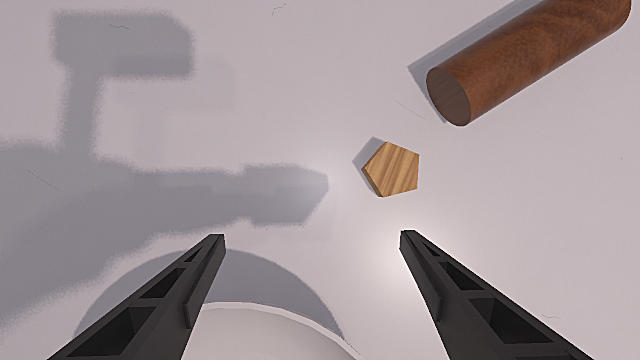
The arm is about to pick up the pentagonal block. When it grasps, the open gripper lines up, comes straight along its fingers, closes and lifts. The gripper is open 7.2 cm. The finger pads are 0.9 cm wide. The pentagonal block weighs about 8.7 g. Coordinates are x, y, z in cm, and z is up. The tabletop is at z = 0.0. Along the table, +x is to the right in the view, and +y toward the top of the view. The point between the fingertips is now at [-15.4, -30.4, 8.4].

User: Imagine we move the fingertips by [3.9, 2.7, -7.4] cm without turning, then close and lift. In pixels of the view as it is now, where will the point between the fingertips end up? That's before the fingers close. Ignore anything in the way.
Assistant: [372, 179]

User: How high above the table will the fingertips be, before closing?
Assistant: 0.9 cm

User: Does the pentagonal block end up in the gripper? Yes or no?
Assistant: Yes
